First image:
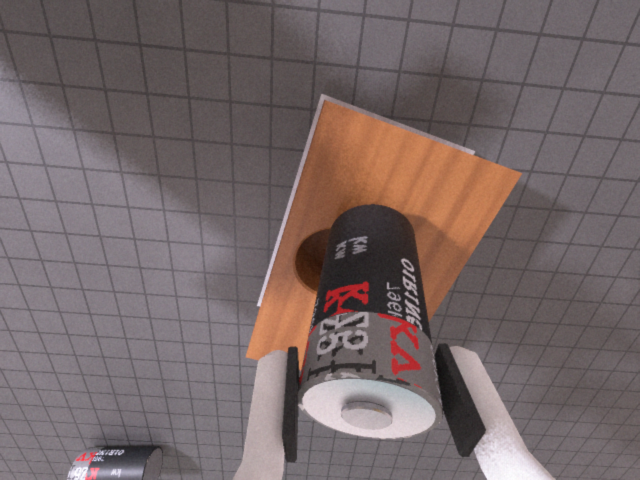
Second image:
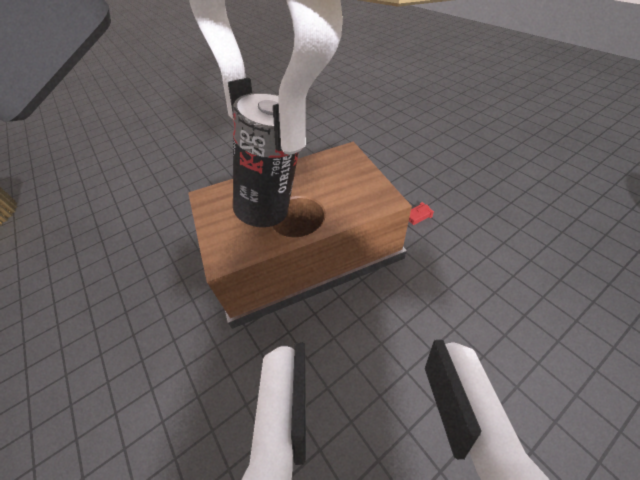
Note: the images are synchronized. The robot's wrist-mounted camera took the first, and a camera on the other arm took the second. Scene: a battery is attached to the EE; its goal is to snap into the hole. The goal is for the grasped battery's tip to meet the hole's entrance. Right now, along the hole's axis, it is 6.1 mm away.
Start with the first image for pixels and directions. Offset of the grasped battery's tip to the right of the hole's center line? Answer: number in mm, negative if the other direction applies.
14
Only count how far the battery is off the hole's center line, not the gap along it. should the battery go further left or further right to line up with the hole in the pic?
further left
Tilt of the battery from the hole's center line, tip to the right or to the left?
Right
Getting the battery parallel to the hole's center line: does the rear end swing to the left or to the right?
Right
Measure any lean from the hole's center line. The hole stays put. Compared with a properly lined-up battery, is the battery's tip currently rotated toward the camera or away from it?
The tip is rotated 11° toward the camera.
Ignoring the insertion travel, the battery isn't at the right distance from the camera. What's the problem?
It's too close to the camera.
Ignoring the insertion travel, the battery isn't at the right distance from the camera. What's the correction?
Move it farther from the camera.
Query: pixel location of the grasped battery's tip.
[371, 239]
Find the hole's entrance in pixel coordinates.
[333, 264]
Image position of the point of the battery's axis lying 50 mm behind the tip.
[366, 411]
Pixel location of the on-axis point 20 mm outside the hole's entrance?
[335, 299]
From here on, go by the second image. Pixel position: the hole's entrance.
[297, 215]
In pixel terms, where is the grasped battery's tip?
[260, 208]
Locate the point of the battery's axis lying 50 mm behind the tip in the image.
[270, 109]
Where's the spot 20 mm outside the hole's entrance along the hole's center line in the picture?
[291, 184]
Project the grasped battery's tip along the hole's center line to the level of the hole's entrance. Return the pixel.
[263, 216]
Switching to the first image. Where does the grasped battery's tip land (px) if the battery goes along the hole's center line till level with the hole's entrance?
[368, 231]
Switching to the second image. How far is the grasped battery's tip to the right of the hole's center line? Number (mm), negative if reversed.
-16
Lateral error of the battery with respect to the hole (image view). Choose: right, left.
Left
